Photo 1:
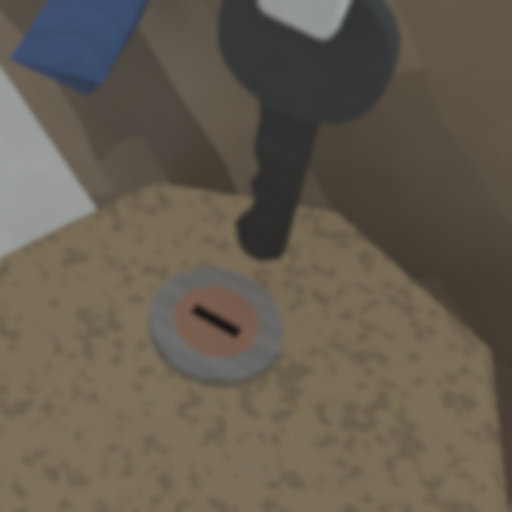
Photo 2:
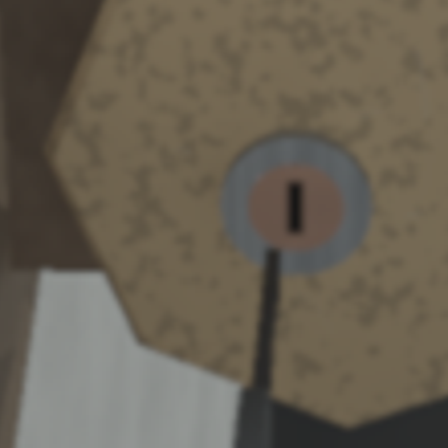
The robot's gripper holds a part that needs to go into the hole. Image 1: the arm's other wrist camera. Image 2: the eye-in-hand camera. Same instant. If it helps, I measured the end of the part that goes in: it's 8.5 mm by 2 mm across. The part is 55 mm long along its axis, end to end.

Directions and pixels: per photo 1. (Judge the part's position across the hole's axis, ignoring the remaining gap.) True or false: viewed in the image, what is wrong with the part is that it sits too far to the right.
True
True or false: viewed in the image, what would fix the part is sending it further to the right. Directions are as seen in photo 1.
False
